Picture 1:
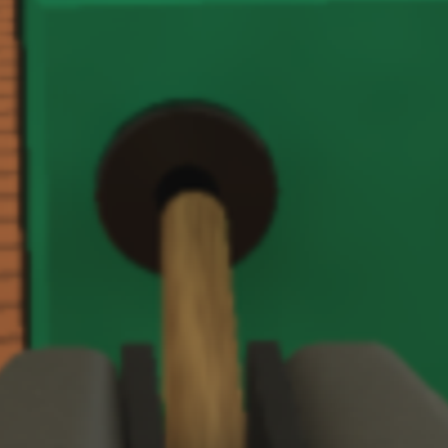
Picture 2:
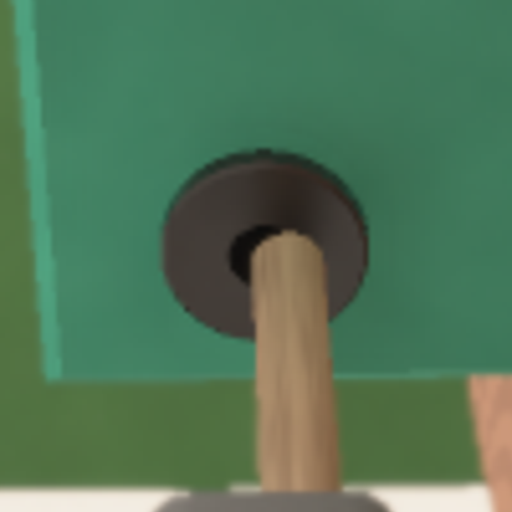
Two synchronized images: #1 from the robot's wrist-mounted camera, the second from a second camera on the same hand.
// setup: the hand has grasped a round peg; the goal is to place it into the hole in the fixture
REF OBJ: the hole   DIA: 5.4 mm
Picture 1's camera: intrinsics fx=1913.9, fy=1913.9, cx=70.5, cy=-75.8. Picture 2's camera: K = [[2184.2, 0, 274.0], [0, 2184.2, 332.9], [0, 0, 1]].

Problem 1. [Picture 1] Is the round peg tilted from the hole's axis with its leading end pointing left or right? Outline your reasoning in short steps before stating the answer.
Leading end at [193, 222]
30 mm back along its center line: [202, 394]
If it were straight, that would be at [226, 384]
The difference has a component of 24.9 px left
At about 14.99 px/mm, that's 24.9 / 14.99 = 1.7 mm
Its back end leans asin(1.7 / 30) = 3° that way, so its leading end points right
Answer: Right
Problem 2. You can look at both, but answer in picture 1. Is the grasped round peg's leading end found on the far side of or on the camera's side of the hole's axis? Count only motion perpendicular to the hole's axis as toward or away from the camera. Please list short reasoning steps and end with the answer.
Picture 1: leading end at [193, 222], hole at [187, 195]
Picture 2: leading end at [288, 263], hole at [264, 257]
Let g be the gap along the axis, d the offset away from picture 1's camera, and s the offset to the right in picture 1
s ≈ 0.1 mm
In picture 1 it looks 2.2 mm out along the axis: 0.35 g + 0.94 d = 2.2
In picture 2 it looks 0.4 mm out along the axis: 0.5 g - 0.17 d - 0.85 s = 0.4
Solving: g = 1.6 mm, d = 1.8 mm
Answer: Far side
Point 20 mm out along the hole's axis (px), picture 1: [206, 290]
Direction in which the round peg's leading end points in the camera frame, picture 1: [0.04, -0.23, 0.97]
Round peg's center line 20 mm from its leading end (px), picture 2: [298, 433]
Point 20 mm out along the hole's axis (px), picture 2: [263, 412]
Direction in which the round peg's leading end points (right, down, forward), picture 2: [-0.03, -0.58, 0.82]
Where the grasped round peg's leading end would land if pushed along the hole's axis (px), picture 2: [288, 251]
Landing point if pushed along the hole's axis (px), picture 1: [192, 214]
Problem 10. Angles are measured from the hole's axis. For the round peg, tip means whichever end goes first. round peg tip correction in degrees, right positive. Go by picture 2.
2
